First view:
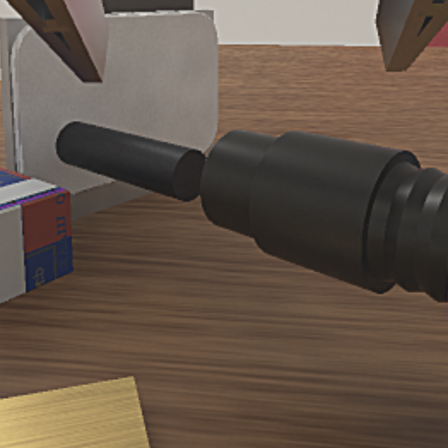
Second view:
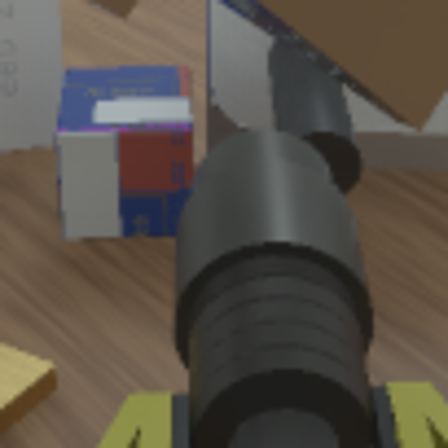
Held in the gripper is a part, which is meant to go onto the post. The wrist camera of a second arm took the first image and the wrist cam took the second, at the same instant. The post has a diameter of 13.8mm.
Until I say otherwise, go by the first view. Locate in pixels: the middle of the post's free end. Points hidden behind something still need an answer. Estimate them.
[191, 175]

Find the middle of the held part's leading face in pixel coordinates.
[232, 178]

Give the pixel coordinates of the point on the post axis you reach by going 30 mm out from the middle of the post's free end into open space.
[287, 202]

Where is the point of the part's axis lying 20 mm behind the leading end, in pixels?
[310, 199]

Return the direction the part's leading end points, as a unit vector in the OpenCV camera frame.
[-0.75, -0.11, 0.65]

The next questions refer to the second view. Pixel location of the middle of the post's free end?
[321, 167]

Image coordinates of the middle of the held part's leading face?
[262, 192]

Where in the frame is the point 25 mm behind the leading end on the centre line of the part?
[269, 278]

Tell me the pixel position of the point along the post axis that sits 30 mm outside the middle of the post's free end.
[338, 256]

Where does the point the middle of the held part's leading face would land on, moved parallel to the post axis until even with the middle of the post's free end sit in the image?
[256, 130]

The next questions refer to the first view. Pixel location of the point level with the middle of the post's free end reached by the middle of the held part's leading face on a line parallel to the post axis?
[159, 158]

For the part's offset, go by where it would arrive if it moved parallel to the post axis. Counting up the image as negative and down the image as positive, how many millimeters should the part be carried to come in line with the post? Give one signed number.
+2.0 mm

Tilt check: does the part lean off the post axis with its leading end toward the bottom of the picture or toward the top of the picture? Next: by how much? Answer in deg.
0°

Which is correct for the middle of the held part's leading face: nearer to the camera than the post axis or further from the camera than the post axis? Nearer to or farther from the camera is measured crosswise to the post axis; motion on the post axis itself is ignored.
nearer

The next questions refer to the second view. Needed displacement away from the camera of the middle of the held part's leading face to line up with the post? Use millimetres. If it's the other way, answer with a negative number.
+8.7

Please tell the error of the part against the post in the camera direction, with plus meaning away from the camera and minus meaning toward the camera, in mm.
-8.7 mm
